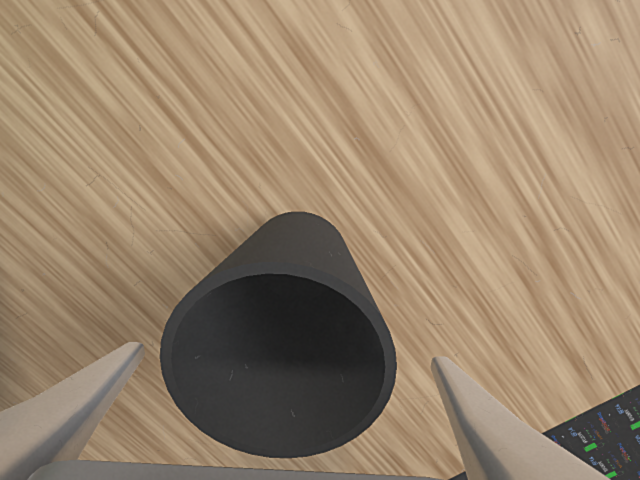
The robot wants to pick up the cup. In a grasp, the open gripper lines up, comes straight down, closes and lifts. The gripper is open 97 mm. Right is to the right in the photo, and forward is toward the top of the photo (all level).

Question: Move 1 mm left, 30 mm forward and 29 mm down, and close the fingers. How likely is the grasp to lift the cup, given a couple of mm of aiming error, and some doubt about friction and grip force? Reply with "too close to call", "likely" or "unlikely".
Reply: too close to call

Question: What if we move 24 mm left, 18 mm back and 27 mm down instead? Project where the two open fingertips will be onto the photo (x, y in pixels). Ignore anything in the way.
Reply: (121, 345) and (352, 356)

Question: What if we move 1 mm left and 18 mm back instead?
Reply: (148, 391) and (422, 404)

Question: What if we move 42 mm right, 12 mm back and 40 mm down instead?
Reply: (282, 319) and (502, 329)
